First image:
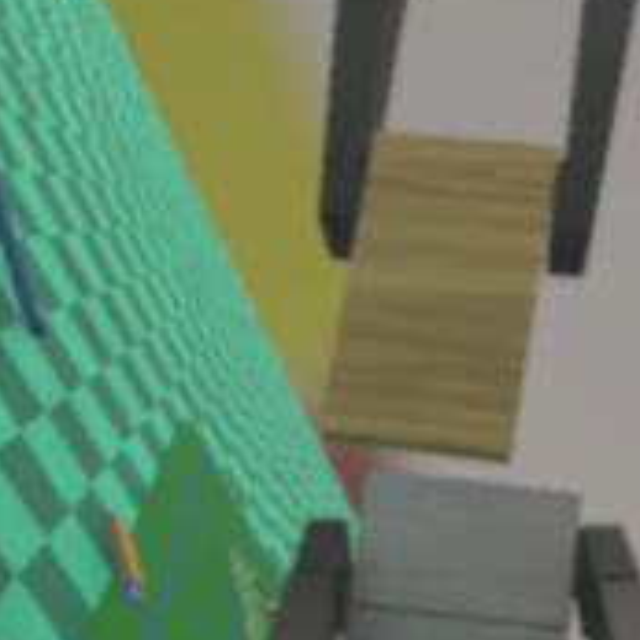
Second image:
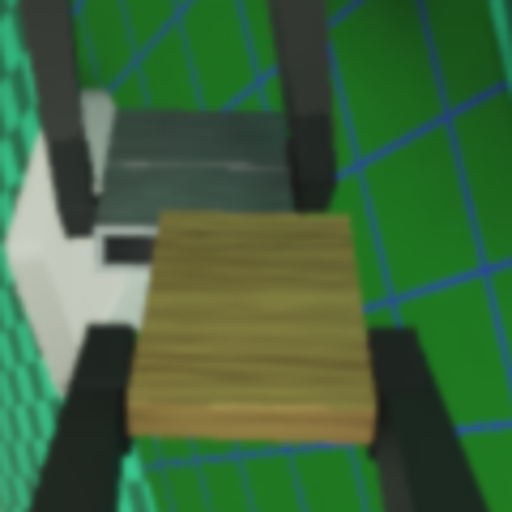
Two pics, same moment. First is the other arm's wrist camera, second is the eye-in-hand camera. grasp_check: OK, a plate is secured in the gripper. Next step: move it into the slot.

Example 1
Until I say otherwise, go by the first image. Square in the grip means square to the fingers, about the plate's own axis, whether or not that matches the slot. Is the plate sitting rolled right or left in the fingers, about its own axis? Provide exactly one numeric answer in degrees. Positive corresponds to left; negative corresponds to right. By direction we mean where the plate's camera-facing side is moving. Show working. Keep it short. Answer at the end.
Across its tip, its midline runs from (321, 435) to (510, 459)
Square in the fingers, that would run from (321, 434) to (510, 459)
So it's rolled about 0°
Answer: 0
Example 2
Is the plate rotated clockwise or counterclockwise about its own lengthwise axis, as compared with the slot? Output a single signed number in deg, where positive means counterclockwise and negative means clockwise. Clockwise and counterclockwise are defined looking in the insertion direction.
1
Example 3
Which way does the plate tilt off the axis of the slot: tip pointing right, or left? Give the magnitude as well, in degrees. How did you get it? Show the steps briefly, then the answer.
Tip at (414, 447)
50 mm back along its center line: (460, 187)
If it were straight, that would be at (451, 197)
The difference has a component of 8.4 px right
At about 5.46 px/mm, that's 8.4 / 5.46 = 1.5 mm
Its rear end leans asin(1.5 / 50) = 2° that way, so its tip points left
Answer: 2 degrees left
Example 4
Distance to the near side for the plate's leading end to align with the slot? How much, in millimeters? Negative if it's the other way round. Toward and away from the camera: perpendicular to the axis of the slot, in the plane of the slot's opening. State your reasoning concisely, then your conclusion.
The first image: tip at (414, 447), slot at (474, 489)
The second image: tip at (253, 227), slot at (194, 252)
Let g be the gap along the axis, d the offset away from the first image's camera, and s the offset to the right in the first image
s ≈ -11.3 mm
In the first image it looks 5.9 mm out along the axis: 0.94 g - 0.35 d - 0.01 s = 5.9
In the second image it looks -4.8 mm out along the axis: 0.52 g + 0.85 d + 0.1 s = -4.8
Solving: g = 3.7 mm, d = -6.6 mm
Answer: -6.6
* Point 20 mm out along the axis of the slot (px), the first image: (487, 387)
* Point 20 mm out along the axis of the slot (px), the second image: (192, 314)
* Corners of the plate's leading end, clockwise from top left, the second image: (161, 209), (348, 215), (345, 244), (161, 239)
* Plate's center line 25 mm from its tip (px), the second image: (252, 298)
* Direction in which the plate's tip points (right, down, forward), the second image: [0.05, -0.62, 0.78]
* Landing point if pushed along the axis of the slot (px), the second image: (253, 217)
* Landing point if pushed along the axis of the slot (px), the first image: (411, 467)
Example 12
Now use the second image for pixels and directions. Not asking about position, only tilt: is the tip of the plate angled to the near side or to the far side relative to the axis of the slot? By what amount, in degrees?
4 degrees to the far side
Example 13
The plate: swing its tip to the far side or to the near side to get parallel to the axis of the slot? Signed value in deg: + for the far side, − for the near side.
-4
